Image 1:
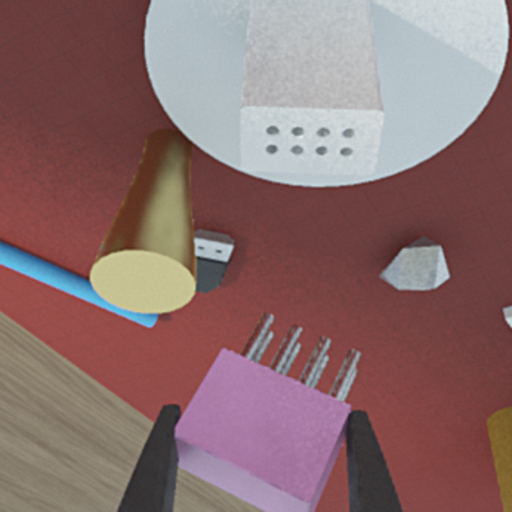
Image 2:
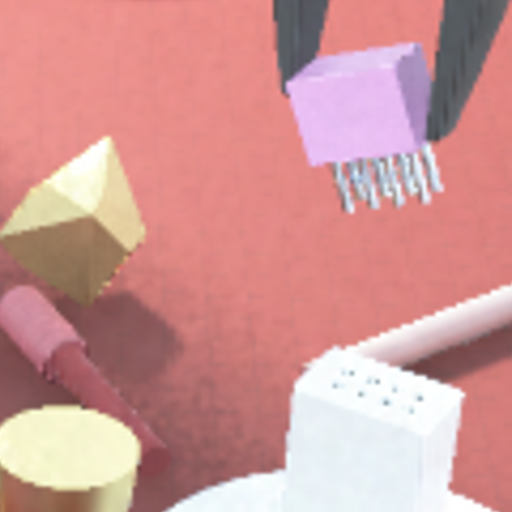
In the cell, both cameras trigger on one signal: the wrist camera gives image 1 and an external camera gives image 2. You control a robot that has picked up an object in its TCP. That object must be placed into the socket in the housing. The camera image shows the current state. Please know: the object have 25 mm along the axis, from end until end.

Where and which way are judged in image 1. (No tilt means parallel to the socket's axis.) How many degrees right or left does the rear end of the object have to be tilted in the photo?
24° right.
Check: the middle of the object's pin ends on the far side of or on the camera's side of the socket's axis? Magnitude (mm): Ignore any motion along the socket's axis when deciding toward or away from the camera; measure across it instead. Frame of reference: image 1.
5.8 mm to the far side
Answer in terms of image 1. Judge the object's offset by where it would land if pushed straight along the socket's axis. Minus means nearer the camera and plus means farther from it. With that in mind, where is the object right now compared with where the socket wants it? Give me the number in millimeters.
+5.8 mm
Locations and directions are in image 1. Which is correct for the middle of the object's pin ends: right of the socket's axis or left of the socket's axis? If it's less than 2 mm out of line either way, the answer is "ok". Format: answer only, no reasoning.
ok
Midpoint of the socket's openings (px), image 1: [309, 142]
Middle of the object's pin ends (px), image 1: [310, 342]
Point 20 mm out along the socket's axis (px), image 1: [311, 217]
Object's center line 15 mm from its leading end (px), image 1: [270, 421]
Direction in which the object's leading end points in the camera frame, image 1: [0.44, -0.63, 0.64]
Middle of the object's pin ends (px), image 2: [392, 199]
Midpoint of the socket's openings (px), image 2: [378, 390]
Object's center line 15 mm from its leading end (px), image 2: [369, 119]
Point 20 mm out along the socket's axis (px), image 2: [391, 297]
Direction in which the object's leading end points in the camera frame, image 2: [0.29, 0.83, 0.48]
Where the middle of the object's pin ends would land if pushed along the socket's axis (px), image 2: [365, 404]
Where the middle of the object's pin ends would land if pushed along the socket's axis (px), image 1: [307, 162]
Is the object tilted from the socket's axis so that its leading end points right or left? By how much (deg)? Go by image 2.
23 degrees right
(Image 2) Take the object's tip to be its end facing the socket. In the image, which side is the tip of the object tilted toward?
Right
